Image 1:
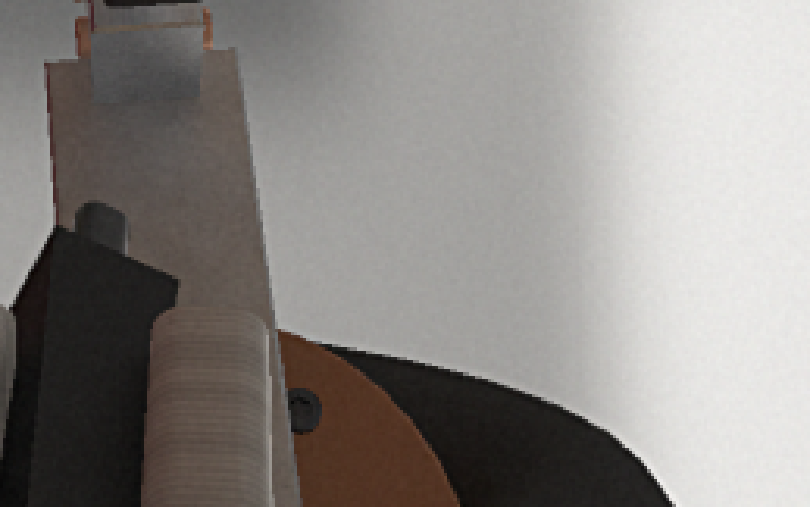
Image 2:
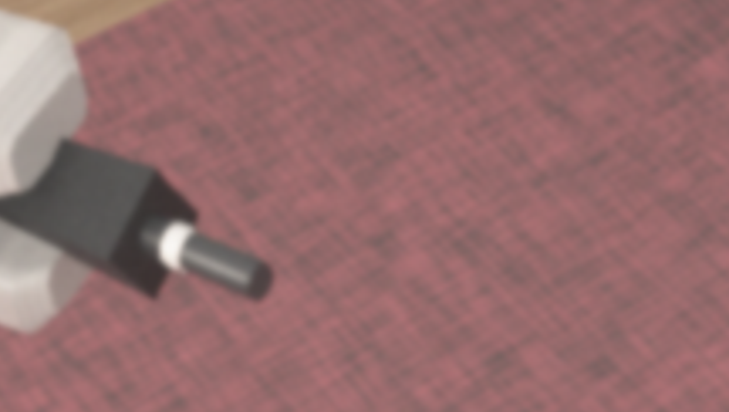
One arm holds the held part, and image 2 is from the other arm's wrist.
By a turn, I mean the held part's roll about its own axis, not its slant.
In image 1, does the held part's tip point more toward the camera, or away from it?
away
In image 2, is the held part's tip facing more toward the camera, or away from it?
toward
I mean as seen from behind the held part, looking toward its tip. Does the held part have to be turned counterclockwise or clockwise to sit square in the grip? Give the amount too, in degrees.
24 degrees counterclockwise
